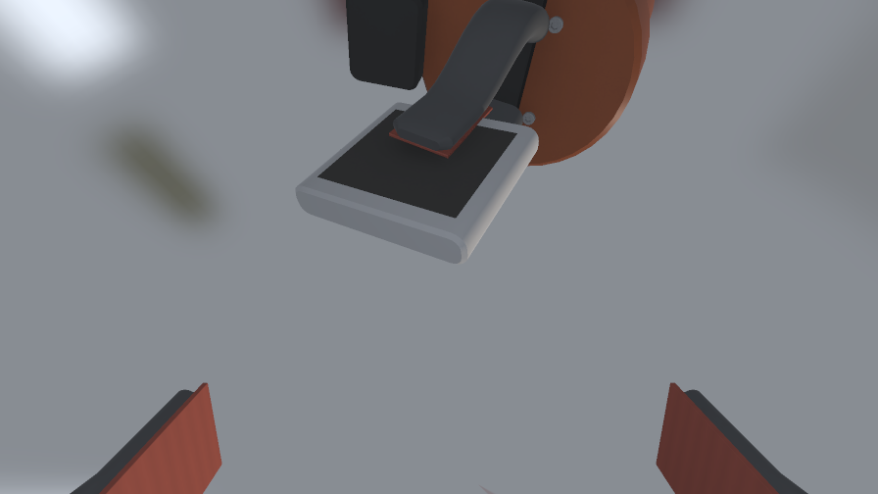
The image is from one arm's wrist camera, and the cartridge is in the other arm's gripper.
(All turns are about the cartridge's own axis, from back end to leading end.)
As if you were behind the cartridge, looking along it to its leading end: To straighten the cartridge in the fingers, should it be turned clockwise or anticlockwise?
anticlockwise
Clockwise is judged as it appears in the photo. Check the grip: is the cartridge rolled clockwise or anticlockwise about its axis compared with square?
anticlockwise
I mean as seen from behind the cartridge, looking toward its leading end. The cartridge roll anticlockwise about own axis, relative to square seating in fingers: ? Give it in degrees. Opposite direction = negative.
-9
